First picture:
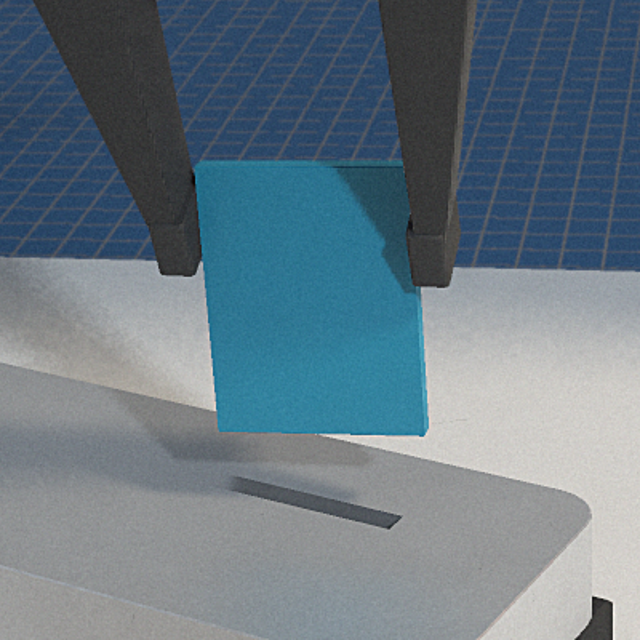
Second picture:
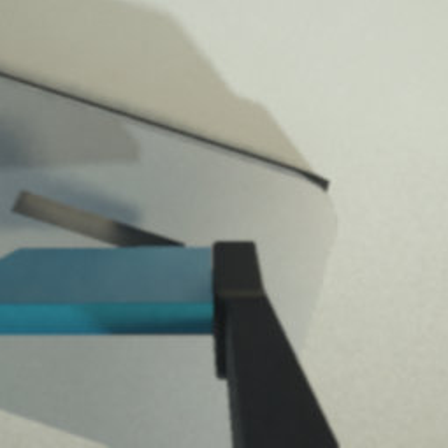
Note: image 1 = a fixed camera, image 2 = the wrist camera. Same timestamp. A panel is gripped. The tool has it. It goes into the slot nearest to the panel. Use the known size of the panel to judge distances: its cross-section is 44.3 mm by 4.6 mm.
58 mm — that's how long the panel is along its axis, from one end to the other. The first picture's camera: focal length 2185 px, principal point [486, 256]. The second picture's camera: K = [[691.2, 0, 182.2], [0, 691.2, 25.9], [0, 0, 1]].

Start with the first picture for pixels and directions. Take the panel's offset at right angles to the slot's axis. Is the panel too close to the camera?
Yes.
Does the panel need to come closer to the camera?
No.
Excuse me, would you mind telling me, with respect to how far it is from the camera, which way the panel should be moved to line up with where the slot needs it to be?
Farther from the camera
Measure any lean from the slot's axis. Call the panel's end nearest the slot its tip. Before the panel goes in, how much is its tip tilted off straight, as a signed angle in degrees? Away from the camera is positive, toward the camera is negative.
-4°
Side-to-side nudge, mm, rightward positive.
-5.0 mm
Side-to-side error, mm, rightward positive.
5.0 mm
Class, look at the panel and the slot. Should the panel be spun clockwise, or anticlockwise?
clockwise
